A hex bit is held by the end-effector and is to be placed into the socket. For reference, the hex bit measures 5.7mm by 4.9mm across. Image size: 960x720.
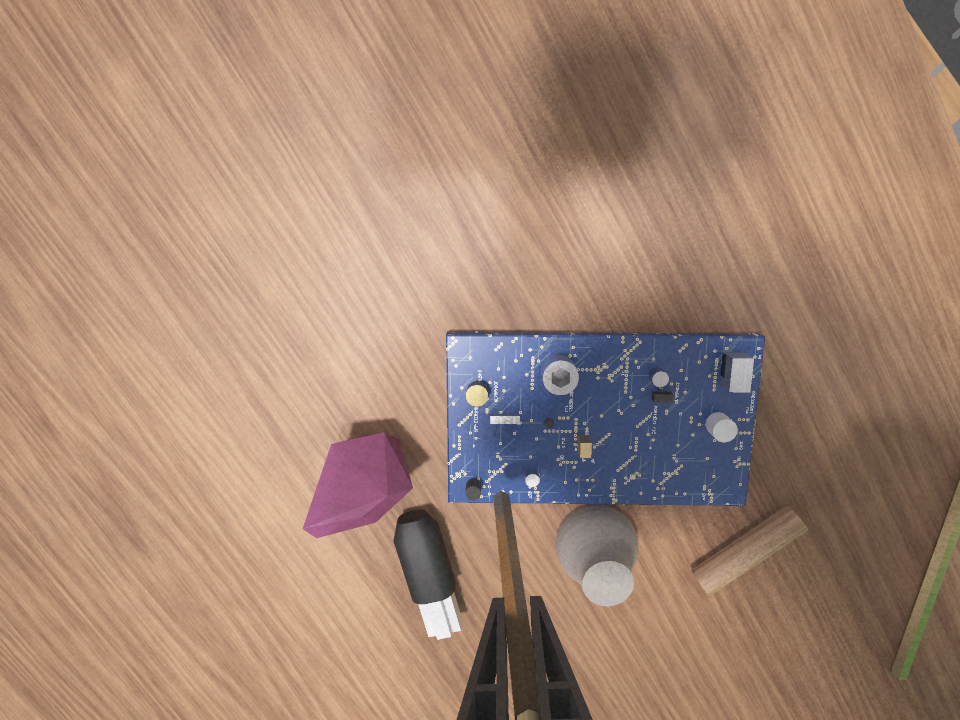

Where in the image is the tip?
[501, 498]
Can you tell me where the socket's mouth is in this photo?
[560, 378]
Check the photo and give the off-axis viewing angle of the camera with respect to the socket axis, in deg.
16.5 degrees
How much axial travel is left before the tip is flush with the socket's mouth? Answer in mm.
8.3 mm
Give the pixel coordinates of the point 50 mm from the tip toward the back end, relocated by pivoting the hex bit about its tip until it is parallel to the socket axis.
[503, 600]
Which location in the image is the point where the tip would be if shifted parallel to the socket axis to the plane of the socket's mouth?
[501, 486]
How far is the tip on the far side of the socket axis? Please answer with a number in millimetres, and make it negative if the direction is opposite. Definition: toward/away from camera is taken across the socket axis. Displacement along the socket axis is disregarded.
+32.7
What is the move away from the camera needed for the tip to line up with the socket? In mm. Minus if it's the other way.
-32.7
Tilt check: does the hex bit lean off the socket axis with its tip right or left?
Left
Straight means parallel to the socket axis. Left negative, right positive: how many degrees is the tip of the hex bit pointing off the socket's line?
-2.9°
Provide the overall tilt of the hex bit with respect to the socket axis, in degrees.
2.9 degrees
